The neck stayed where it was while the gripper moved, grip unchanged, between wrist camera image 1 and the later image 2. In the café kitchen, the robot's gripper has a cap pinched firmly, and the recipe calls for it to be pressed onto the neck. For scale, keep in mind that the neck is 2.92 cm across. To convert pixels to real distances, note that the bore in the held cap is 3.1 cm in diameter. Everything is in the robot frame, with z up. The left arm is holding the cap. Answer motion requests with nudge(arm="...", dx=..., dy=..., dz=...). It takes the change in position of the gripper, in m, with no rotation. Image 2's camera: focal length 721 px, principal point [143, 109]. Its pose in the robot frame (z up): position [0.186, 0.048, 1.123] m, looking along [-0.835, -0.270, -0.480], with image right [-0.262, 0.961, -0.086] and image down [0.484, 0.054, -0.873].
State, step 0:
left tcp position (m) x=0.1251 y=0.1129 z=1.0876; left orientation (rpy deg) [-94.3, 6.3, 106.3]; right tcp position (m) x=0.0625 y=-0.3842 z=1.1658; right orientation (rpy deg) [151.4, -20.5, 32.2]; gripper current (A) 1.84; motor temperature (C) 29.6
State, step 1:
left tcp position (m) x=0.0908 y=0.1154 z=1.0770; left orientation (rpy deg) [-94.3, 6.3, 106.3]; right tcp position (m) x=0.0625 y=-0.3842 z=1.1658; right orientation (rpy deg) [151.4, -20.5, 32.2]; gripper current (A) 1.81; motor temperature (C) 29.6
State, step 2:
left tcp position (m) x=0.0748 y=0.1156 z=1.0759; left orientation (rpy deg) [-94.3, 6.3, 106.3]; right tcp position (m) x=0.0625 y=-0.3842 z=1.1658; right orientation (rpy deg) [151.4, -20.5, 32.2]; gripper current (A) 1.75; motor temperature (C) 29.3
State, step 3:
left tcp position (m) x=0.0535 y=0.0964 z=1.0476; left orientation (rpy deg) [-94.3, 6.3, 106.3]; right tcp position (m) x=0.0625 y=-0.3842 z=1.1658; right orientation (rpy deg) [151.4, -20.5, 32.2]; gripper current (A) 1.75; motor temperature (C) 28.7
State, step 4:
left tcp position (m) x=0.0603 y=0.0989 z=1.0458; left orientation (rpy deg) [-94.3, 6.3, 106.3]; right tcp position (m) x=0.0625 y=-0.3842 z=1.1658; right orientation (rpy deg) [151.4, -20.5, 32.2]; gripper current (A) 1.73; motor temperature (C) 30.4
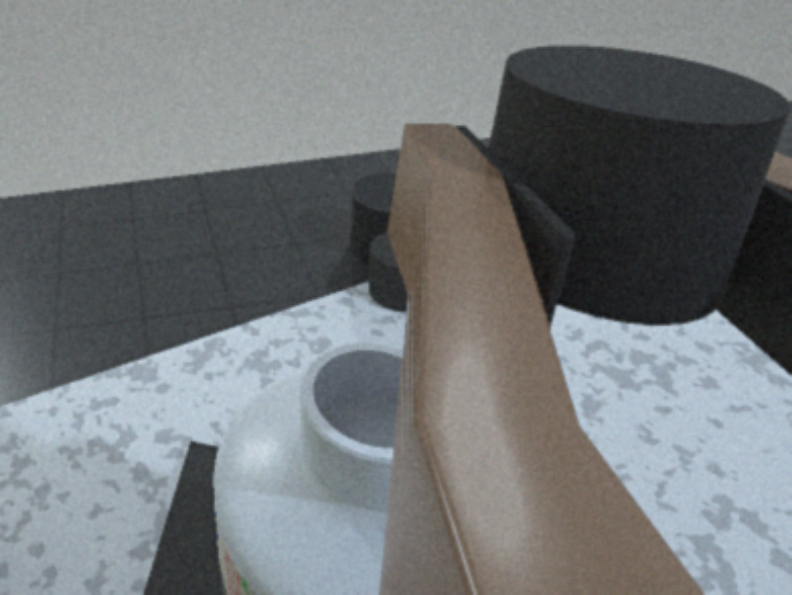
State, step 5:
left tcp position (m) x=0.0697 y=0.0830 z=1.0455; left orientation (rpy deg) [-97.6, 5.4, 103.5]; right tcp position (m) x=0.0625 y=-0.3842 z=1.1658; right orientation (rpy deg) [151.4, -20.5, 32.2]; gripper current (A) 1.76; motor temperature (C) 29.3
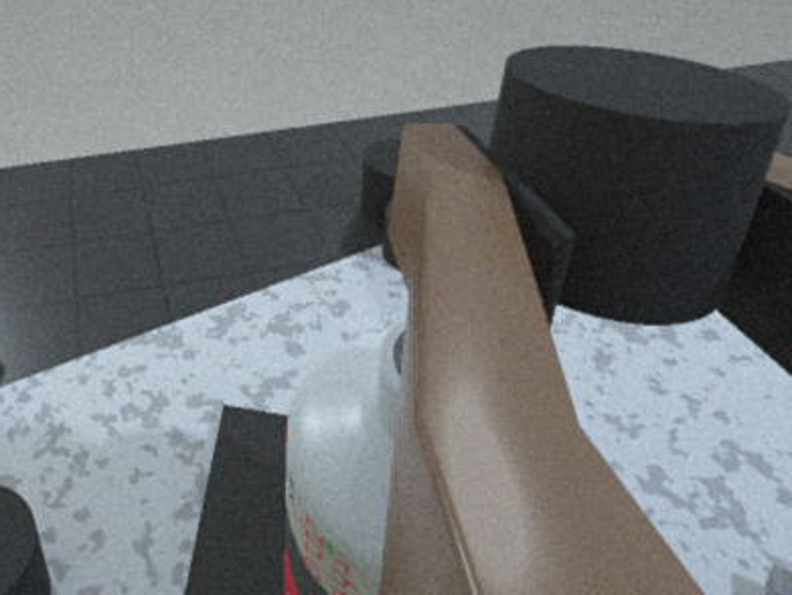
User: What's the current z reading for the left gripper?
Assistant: 1.0455

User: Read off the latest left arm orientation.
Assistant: [-97.6, 5.4, 103.5]
